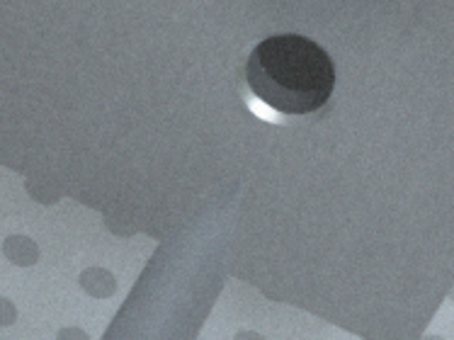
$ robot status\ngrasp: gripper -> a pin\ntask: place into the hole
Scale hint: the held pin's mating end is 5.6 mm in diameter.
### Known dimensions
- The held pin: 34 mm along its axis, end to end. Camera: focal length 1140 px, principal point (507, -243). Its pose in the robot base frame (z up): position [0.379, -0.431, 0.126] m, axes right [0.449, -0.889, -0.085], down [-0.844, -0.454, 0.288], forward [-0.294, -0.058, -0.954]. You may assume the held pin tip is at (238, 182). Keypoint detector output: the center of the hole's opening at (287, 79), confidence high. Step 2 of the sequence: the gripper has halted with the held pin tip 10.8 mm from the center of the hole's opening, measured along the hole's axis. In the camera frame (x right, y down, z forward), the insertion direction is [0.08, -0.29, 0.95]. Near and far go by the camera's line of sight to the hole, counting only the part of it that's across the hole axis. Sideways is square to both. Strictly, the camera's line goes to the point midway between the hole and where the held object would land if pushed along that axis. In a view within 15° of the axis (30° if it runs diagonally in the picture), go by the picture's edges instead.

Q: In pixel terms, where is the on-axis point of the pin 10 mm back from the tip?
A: (181, 282)
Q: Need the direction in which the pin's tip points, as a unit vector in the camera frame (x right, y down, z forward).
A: [0.19, -0.37, 0.91]
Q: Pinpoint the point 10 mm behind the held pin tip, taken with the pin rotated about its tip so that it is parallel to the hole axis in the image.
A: (194, 274)
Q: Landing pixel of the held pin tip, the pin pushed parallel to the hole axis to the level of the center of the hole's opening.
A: (276, 103)
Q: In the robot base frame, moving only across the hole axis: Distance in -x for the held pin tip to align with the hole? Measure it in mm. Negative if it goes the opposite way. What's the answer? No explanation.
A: -2.7
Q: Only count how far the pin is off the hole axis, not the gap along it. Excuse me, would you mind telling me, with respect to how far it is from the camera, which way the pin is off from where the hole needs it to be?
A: Too far from the camera
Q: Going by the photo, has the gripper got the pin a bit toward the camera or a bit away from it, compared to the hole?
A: A bit away from the camera, 2.7 mm.
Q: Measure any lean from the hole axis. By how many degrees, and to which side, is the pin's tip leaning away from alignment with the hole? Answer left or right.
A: 3 degrees, right
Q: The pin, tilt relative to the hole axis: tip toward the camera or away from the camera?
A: Toward
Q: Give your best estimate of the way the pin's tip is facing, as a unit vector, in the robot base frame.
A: [0.13, -0.05, -0.99]
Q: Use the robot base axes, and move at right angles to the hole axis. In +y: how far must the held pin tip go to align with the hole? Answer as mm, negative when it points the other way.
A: 0.0
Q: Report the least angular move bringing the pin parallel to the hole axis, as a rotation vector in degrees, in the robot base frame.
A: [3, 7, 0]
